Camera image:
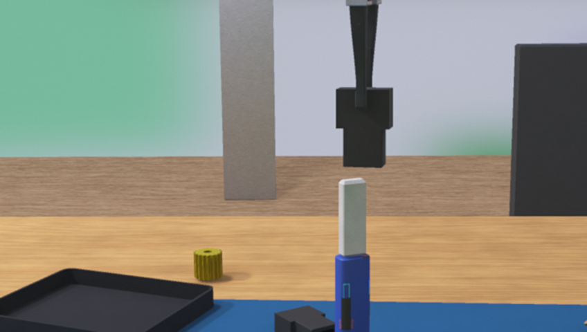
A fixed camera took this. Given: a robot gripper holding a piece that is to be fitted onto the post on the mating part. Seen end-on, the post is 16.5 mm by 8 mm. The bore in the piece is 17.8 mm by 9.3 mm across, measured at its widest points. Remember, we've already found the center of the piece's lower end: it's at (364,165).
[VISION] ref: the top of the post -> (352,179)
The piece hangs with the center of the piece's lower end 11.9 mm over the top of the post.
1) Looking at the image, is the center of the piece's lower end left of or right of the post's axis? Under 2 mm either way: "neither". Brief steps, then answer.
Leading end at (364,165), post at (352,179)
Gap along the axis ≈ 11.9 mm
Pushed straight on, it lands at (364,184)
Its miss has a component of 12.0 px right
Scale that way ≈ 1.62 px/mm
Offset = 12.0 / 1.62 = 7.4 mm
So: Right
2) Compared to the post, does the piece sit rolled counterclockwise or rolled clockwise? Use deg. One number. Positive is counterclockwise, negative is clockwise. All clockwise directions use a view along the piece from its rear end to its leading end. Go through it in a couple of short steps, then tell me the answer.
Across its leading end, its midline runs from (345,164) to (384,166)
Matched to the post, that would run from (346,167) to (381,163)
So it's rolled about 38° clockwise
So: -38
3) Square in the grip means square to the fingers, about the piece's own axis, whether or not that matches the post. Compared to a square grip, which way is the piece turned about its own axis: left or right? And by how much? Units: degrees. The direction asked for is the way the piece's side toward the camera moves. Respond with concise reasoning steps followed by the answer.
Across its leading end, its midline runs from (345,164) to (384,166)
Square in the fingers, that would run from (345,164) to (384,166)
So it's rolled about 0°
So: 0 degrees
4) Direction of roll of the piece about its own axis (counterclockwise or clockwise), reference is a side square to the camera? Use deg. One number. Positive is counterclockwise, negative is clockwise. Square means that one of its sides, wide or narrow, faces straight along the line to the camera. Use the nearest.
-10
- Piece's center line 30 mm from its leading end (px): (364,116)
